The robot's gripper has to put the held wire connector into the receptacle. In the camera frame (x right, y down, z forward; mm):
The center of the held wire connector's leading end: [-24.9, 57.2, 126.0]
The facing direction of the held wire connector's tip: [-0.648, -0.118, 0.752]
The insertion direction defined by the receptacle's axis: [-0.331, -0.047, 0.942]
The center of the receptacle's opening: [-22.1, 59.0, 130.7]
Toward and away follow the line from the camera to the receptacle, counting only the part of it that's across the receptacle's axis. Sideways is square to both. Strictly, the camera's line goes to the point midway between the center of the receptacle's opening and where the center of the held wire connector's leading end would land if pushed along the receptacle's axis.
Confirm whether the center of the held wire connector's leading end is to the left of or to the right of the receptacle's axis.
left

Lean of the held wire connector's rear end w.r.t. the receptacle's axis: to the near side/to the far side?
far side

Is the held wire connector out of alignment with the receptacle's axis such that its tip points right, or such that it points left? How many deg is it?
18.8° left

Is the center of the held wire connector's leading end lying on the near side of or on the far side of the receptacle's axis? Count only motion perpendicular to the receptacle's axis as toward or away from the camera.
near side
